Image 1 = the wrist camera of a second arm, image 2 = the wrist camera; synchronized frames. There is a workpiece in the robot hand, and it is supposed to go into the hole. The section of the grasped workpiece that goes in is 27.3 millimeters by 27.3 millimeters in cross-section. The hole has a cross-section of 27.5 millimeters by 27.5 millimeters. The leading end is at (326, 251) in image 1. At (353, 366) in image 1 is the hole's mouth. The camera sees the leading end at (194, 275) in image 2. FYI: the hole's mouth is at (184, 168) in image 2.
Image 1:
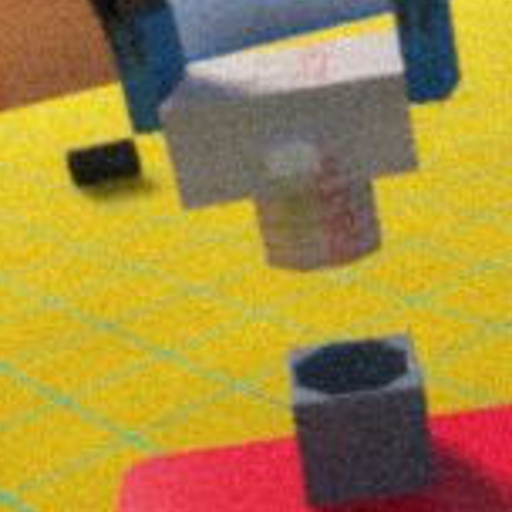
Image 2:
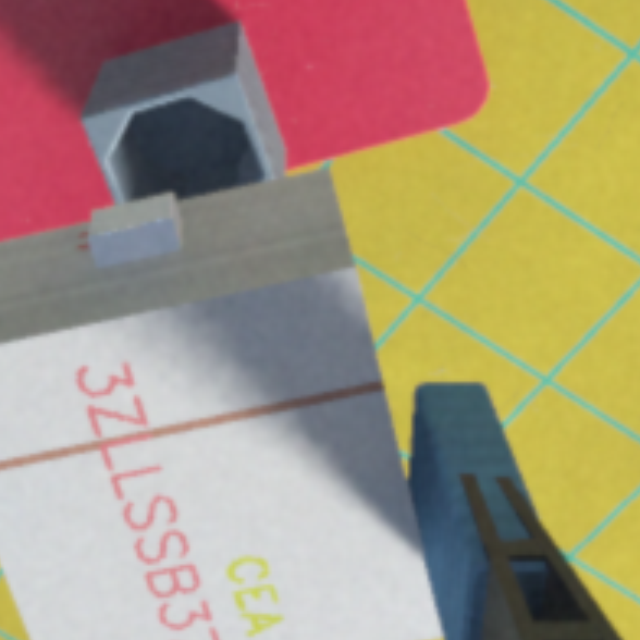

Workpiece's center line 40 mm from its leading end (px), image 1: (292, 85)
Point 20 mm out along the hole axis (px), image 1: (343, 291)
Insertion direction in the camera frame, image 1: [0.08, 0.91, 0.42]
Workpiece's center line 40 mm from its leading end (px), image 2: (195, 477)
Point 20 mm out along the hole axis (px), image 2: (174, 225)
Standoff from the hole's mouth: 28.7 mm
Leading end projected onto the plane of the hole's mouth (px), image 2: (205, 185)
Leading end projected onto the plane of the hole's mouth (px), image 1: (340, 359)
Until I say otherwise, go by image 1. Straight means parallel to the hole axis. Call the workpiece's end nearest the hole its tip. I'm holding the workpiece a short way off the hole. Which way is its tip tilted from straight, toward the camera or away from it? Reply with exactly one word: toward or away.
toward
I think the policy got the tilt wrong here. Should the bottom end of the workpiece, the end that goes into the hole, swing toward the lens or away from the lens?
away
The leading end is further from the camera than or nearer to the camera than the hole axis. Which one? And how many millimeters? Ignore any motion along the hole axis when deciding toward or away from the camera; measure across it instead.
Further, 4.7 mm
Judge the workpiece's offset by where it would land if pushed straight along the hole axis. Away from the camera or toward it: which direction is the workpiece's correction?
Toward the camera.
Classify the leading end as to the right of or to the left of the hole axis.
Left
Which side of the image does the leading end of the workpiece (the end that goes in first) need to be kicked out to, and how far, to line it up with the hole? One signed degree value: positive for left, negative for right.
4°
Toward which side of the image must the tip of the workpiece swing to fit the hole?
Left
